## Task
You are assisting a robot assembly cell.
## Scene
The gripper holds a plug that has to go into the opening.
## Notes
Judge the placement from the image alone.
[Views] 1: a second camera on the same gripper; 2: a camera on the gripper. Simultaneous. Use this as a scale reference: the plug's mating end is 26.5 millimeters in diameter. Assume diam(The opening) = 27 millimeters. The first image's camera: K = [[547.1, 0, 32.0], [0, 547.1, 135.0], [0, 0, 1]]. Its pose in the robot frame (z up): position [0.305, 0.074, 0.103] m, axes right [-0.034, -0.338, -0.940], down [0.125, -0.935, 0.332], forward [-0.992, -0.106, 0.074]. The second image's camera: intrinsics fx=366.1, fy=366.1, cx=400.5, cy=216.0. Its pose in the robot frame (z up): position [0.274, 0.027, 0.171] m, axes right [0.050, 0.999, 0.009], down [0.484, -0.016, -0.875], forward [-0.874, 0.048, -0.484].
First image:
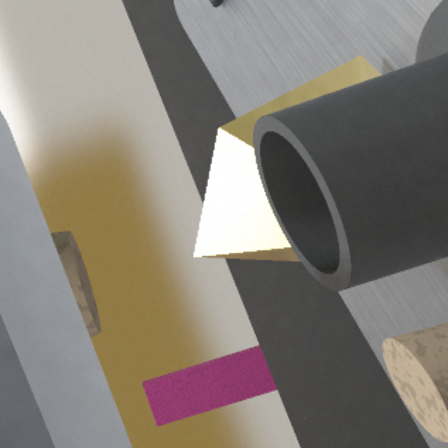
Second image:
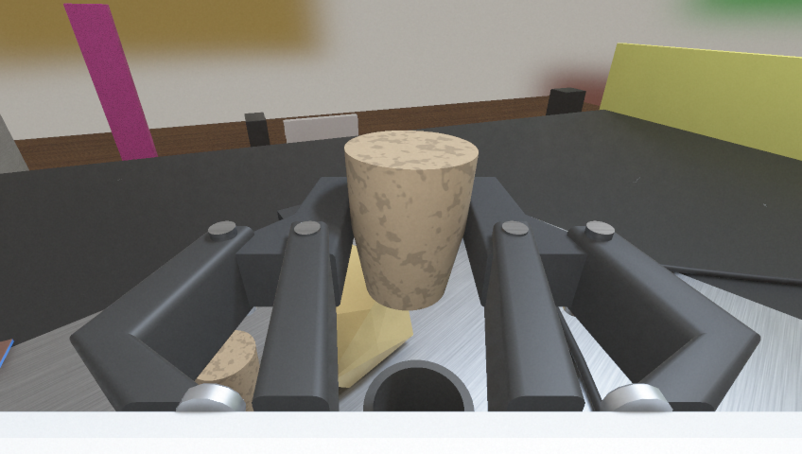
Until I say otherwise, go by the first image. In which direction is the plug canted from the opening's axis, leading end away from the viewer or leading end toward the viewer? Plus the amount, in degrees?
Toward, 1 degree
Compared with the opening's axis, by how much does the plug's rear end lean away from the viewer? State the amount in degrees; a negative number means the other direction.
1
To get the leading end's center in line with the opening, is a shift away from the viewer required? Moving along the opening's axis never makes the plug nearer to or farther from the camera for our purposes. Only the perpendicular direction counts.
No
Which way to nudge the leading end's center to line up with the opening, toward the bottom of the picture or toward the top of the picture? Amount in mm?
Up, 2 mm
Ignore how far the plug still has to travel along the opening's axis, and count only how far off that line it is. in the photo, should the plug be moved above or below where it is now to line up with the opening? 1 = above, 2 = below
1
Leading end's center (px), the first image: (85, 280)
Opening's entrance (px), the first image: (295, 201)
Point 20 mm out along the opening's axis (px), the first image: (189, 236)
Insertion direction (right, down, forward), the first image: [0.94, -0.33, -0.07]
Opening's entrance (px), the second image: (418, 405)
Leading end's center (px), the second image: (405, 283)
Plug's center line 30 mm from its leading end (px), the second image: (410, 172)
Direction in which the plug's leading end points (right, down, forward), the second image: [-0.03, 0.89, 0.46]
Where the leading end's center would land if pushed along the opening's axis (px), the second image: (403, 388)
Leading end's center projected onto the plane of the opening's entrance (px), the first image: (287, 213)
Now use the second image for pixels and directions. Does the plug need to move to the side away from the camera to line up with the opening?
No
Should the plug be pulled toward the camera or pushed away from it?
pulled
